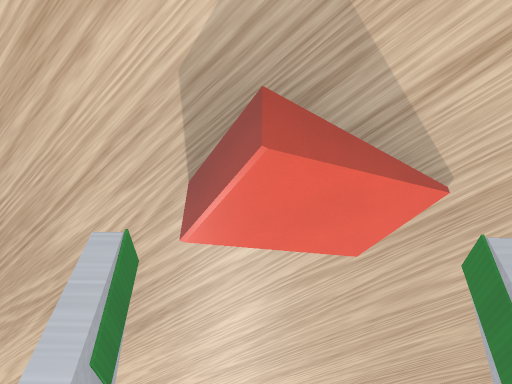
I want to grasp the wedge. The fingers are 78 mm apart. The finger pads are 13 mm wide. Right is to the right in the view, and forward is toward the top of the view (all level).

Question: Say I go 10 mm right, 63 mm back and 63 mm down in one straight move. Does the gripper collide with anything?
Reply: Yes
